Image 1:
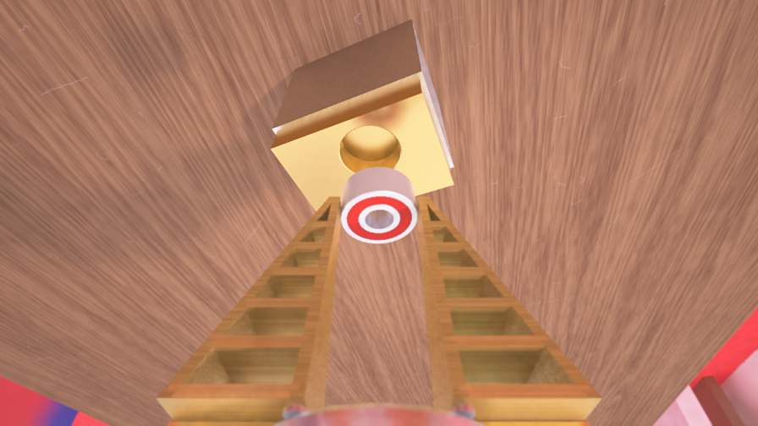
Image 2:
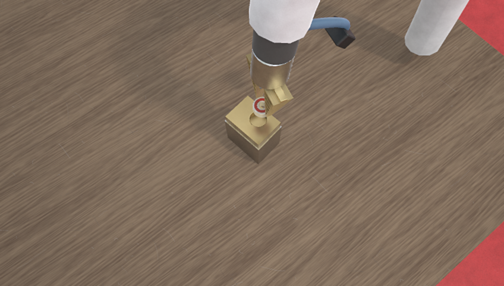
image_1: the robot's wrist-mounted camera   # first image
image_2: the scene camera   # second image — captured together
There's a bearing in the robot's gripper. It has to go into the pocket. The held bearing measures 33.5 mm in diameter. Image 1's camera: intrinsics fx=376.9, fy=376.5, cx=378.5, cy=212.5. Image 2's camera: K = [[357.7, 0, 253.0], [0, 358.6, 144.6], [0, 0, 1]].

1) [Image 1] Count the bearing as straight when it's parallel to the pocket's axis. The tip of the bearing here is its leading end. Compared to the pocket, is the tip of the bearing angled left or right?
Left.

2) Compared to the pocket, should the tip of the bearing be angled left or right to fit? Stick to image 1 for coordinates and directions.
Right.

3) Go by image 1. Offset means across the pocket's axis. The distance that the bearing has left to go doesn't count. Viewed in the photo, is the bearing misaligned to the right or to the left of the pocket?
Right

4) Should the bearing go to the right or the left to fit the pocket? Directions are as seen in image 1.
It should go to the left.

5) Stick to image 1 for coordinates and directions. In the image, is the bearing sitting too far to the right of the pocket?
Yes

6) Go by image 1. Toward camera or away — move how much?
6.0 mm away from the camera.

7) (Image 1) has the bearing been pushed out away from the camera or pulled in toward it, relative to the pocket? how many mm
pulled in toward the camera, 6.0 mm

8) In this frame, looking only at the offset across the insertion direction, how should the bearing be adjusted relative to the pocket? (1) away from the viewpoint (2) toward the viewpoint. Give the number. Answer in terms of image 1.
1
